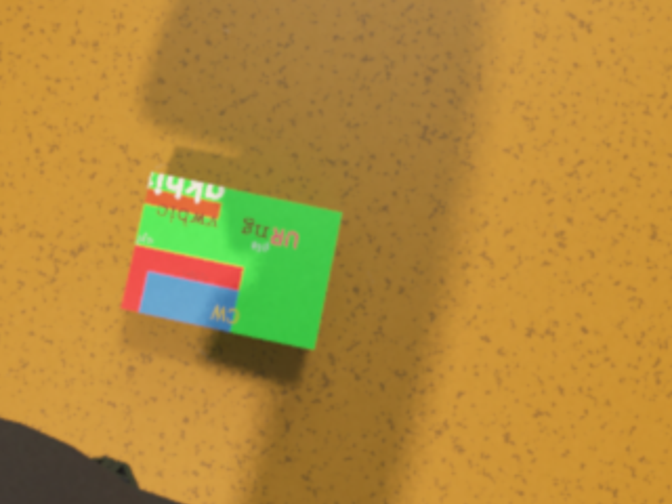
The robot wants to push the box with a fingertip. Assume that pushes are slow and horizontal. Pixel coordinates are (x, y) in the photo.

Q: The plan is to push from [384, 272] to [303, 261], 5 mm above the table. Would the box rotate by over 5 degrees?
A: No
